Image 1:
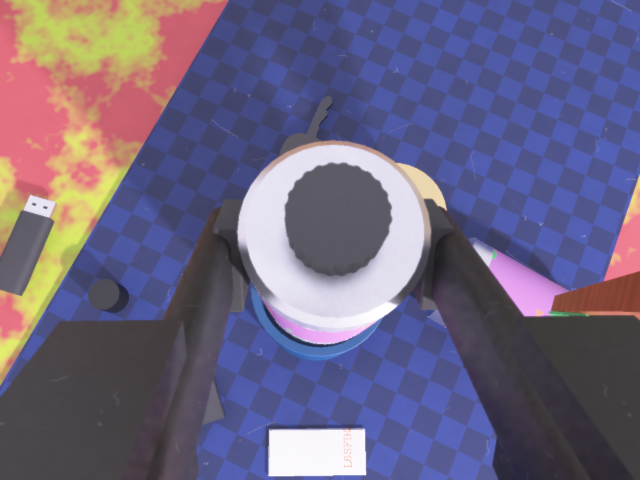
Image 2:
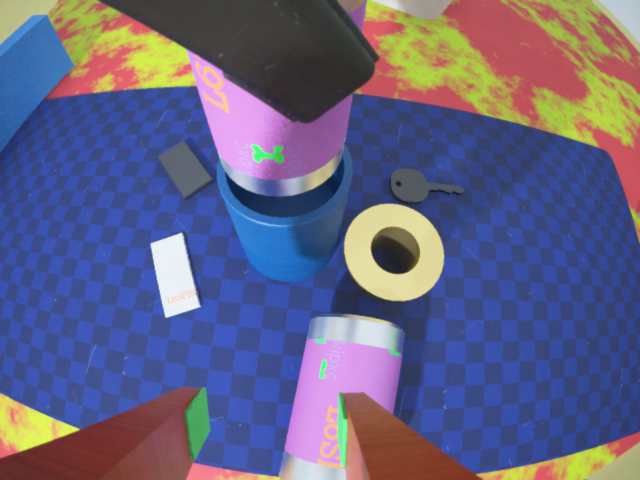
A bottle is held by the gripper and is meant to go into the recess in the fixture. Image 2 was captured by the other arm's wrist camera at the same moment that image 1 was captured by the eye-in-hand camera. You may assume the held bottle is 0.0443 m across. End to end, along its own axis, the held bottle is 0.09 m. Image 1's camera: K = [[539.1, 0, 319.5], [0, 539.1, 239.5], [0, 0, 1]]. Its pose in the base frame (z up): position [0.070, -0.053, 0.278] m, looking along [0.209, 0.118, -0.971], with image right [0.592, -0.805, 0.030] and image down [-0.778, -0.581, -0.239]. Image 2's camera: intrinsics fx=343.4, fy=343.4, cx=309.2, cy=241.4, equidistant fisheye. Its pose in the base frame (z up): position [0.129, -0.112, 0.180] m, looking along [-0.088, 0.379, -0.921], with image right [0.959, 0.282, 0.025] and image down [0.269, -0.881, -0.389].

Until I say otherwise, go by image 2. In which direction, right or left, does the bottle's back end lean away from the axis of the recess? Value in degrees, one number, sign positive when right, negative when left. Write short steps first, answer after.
Bottom at (281, 146)
10 mm back along its center line: (279, 128)
If it were straight, that would be at (280, 128)
The difference has a component of 0.1 px left
At about 2.97 px/mm, that's 0.1 / 2.97 = 0.0 mm
Its back end leans asin(0.0 / 10) = 0° that way
Answer: 0

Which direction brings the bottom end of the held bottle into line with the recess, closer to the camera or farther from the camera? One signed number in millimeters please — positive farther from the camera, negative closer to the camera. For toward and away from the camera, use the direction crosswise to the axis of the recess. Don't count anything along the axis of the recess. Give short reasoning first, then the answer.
Bottom at (281, 146), recess at (284, 164)
Gap along the axis ≈ 12.6 mm
Pushed straight in, it lands at (282, 166)
Its miss has a component of 2.4 px closer to the camera
Scale that way ≈ 2.06 px/mm
Offset = 2.4 / 2.06 = 1.2 mm
Answer: 1.2

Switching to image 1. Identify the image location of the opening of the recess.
(320, 285)

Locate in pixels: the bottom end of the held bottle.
(323, 283)

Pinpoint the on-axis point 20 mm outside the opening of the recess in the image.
(321, 276)

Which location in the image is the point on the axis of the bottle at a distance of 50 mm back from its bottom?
(329, 254)

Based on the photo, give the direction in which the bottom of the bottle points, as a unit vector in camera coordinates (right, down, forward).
[-0.03, 0.24, 0.97]

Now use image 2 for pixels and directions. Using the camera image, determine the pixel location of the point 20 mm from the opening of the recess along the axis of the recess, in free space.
(282, 130)

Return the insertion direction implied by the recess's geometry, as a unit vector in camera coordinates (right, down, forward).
[-0.02, 0.39, 0.92]

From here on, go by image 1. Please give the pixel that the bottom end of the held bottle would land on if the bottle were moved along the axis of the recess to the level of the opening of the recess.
(322, 288)

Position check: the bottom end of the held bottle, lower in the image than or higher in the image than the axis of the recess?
Lower
